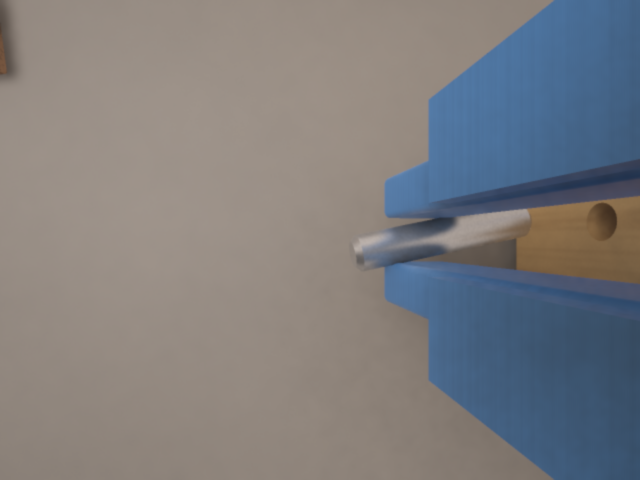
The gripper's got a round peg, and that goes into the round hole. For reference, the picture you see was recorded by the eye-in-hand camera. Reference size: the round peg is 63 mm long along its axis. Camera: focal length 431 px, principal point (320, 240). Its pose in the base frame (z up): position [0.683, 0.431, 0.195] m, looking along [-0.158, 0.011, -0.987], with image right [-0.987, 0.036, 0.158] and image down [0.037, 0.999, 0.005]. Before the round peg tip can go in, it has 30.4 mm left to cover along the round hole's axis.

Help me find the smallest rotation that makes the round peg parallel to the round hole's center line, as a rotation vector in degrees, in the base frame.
[0, 0, -11]
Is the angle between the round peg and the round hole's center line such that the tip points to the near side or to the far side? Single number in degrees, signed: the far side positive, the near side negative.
1
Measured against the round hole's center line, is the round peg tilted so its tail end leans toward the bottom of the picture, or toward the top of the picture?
Down
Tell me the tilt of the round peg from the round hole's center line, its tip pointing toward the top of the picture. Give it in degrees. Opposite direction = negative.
11
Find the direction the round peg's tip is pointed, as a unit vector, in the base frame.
[-0.99, -0.16, 0.00]
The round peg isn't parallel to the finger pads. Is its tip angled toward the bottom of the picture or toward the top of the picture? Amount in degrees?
Up, 11°
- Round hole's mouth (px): (601, 221)
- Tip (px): (523, 218)
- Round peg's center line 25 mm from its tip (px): (458, 232)
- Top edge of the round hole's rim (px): (601, 202)
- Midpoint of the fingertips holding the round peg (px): (415, 239)
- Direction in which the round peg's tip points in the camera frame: [0.97, -0.20, 0.15]
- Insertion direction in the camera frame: [0.99, 0.00, 0.16]
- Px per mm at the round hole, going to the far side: 2.2
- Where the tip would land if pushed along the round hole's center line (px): (600, 219)
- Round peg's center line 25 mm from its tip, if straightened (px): (457, 217)
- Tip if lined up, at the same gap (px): (524, 221)
